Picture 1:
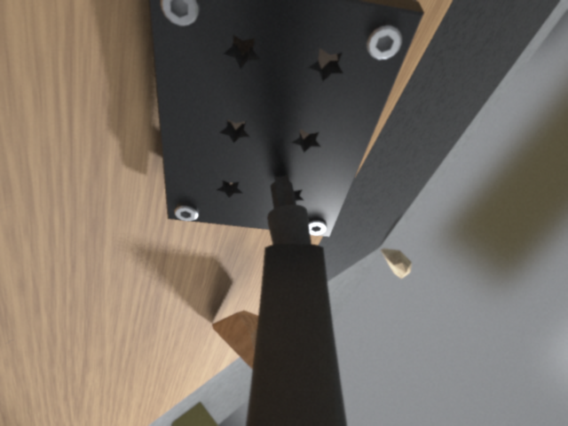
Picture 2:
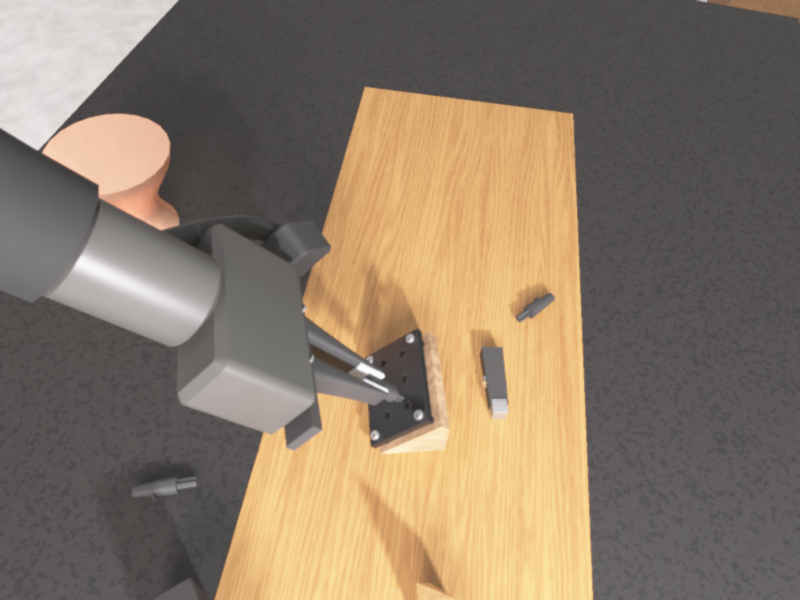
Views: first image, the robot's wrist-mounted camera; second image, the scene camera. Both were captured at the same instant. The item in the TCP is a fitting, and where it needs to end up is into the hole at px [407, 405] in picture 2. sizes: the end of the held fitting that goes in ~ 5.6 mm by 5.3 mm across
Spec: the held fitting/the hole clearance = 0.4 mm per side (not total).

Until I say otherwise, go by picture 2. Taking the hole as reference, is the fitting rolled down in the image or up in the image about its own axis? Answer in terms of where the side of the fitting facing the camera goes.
Up

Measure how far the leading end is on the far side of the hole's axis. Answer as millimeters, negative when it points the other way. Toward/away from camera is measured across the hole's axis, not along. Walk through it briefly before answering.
Picture 2: leading end at (400, 399), hole at (407, 405)
Picture 1: leading end at (281, 181), hole at (292, 196)
Let g be the gap along the axis, d the offset away from picture 2's camera, and s the offset downward in picture 2
s ≈ -1.8 mm
In picture 2 it looks 4.9 mm out along the axis: 0.71 g + 0.7 d = 4.9
In picture 1 it looks -3.6 mm out along the axis: 0.74 g - 0.52 d + 0.43 s = -3.6
Solving: g = 0.6 mm, d = 6.3 mm
Final answer: 6.3

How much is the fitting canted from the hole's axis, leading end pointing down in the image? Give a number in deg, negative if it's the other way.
3

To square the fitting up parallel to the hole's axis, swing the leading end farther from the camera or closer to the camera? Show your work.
If it were straight, the fitting would be seen about 46° from end-on
It's seen about 37° from end-on
Its tail end leans 46 - 37 = 9° closer to the camera, so its leading end points farther from the camera
Final answer: Closer
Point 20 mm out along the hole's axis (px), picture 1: (292, 261)
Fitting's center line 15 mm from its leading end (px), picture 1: (290, 232)
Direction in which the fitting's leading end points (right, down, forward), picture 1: [-0.15, -0.80, 0.58]
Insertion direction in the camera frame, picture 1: [0.00, -0.76, 0.65]
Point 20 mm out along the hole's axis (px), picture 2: (384, 395)
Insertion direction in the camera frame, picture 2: [0.66, 0.40, 0.64]
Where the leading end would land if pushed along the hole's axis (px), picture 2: (401, 399)
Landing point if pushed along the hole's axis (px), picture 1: (281, 179)
